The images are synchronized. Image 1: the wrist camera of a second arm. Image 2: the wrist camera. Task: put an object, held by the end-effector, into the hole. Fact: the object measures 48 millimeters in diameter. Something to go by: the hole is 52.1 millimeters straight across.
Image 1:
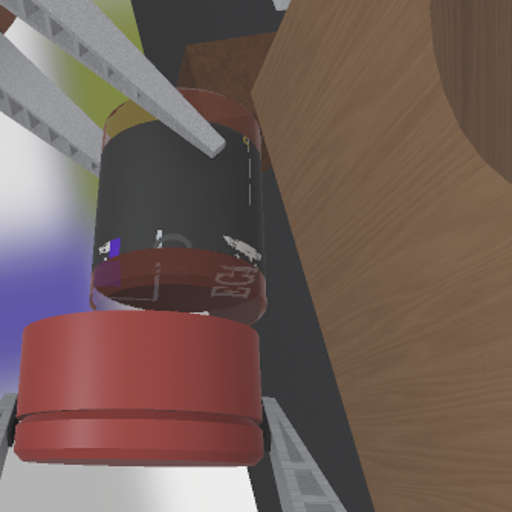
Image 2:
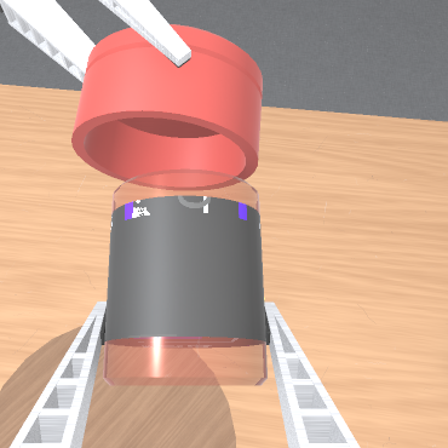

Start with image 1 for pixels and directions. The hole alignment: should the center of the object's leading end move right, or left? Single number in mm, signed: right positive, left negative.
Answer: -9.5
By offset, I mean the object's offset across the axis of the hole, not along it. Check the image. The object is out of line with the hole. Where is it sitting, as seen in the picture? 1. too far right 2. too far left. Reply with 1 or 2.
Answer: 1
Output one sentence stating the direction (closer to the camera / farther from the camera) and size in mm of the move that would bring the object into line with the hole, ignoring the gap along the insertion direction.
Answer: Move it 8.0 mm closer to the camera.
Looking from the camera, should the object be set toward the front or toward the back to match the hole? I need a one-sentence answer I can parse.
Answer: It should be set toward the front.
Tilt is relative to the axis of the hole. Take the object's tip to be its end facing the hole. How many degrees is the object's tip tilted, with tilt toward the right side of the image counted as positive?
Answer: -2°
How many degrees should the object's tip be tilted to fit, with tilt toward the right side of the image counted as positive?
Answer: 2°
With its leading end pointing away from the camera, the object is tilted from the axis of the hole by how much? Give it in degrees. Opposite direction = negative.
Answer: -6
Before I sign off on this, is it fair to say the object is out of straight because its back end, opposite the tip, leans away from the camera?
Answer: Yes
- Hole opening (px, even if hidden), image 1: (140,337)
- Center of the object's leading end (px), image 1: (176,314)
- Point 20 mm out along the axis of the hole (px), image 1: (141,263)
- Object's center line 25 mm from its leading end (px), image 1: (178,231)
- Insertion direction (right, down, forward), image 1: [-0.02, 0.94, -0.35]
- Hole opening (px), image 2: (164,156)
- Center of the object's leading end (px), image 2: (185,193)
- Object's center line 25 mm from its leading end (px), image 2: (185,268)
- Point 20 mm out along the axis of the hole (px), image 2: (156,215)
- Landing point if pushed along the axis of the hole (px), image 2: (188,170)
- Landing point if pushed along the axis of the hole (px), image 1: (176,343)
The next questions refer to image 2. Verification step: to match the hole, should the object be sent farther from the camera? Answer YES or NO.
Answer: NO
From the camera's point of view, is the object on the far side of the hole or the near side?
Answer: The far side
